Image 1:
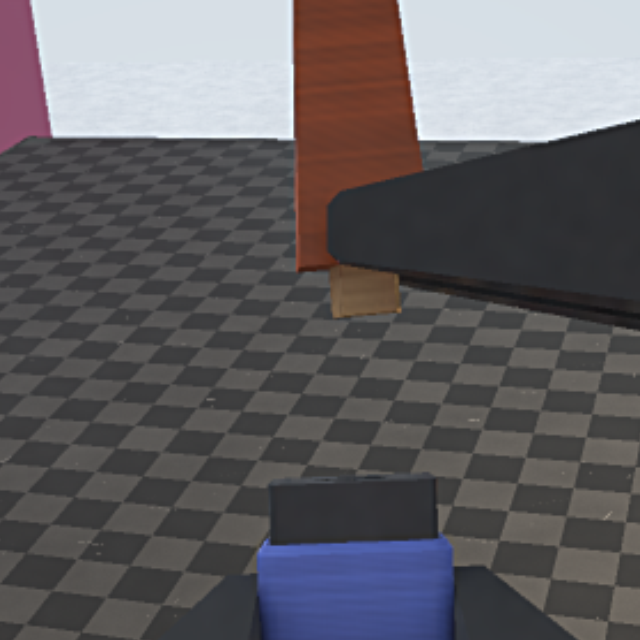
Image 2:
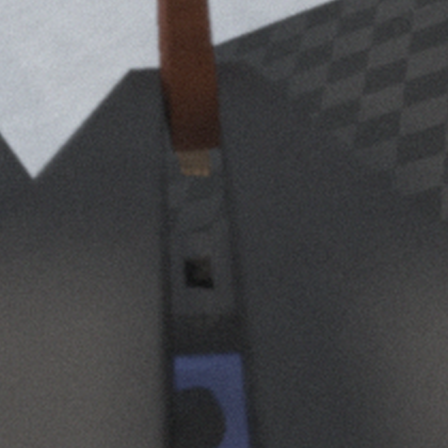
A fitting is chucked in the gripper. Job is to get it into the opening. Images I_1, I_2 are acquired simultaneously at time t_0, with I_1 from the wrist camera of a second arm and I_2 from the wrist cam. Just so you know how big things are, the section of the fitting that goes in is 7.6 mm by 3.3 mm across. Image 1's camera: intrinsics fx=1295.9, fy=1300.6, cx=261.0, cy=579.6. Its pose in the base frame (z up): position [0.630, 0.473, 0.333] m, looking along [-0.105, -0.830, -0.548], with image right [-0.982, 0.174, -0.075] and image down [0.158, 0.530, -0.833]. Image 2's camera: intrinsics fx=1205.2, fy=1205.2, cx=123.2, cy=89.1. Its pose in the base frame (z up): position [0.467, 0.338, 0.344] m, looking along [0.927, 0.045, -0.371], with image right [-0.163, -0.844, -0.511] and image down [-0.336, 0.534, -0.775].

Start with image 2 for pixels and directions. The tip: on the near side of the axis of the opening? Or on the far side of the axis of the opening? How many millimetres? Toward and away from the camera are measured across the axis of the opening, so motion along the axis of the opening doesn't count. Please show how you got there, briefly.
Image 2: tip at (193, 163), opening at (198, 271)
Image 1: tip at (368, 314), opening at (351, 478)
Let g be the gap along the axis, d the offset away from image 2's camera, and s the offset to the right in image 2
s ≈ 0.2 mm
In image 2 it looks 13.1 mm out along the axis: 0.82 g + 0.58 d = 13.1
In image 1 it looks 2.5 mm across the axis (right is positive): -1.0 d = 2.5
Solving: g = 17.7 mm, d = -2.5 mm
Answer: Near side, 2.5 mm
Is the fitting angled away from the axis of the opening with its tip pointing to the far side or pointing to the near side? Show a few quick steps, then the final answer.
Tip at (193, 163)
10 mm back along its center line: (187, 89)
If it were straight, that would be at (188, 90)
The difference has a component of 1.8 px to the far side
At about 3.77 px/mm, that's 1.8 / 3.77 = 0.5 mm
Its rear end leans asin(0.5 / 10) = 3° that way, so its tip points to the near side
Answer: Near side
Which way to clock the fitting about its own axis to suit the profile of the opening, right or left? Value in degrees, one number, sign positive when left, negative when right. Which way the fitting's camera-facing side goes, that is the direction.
6
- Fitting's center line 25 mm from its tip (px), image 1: (349, 76)
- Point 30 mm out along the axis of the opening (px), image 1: (341, 200)
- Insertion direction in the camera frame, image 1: [0.05, 0.99, 0.13]
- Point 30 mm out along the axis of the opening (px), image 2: (184, 64)
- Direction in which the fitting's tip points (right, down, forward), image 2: [0.08, 0.91, 0.40]
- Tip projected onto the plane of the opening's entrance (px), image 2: (201, 282)
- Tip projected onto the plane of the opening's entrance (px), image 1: (374, 477)
